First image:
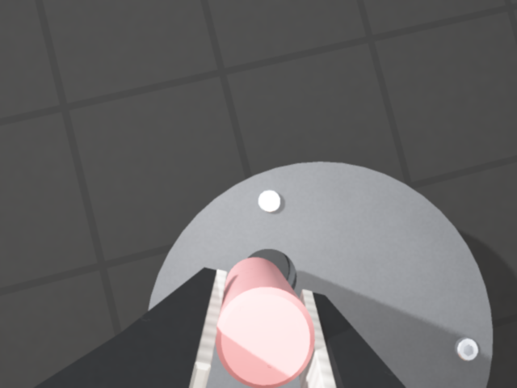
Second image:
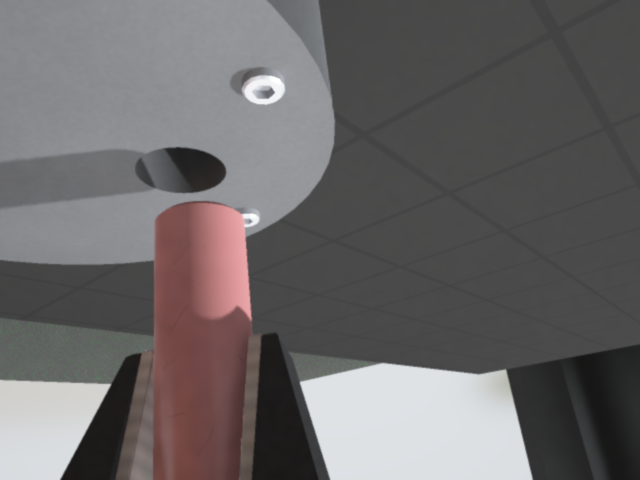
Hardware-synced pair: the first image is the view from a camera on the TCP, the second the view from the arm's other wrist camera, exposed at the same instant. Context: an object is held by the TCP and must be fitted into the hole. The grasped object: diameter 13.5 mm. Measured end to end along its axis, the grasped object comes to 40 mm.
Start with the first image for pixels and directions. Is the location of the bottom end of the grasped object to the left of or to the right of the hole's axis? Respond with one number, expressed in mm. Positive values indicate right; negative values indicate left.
-4.0
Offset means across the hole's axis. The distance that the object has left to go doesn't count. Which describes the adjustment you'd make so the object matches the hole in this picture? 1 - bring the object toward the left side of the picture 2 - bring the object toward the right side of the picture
2
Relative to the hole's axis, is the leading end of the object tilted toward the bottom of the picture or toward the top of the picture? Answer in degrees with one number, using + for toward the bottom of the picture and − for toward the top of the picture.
0.4
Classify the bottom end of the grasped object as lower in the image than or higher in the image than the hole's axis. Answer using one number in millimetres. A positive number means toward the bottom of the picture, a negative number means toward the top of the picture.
0.3
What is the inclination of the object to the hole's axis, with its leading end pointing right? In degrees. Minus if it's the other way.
1.4
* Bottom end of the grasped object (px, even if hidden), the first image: [255, 286]
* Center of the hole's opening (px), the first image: [268, 277]
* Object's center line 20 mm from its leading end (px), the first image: [258, 305]
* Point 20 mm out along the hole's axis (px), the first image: [277, 293]
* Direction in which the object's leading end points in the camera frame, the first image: [-0.05, 0.06, 1.00]
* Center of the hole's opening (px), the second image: [181, 172]
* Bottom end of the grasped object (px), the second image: [200, 219]
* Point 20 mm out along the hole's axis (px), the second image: [180, 286]
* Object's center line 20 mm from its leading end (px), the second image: [204, 346]
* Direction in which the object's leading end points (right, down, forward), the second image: [-0.13, -0.91, 0.40]
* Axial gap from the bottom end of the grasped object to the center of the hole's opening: 10.0 mm
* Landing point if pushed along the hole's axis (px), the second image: [199, 163]
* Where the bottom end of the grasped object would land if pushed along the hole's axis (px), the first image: [252, 279]
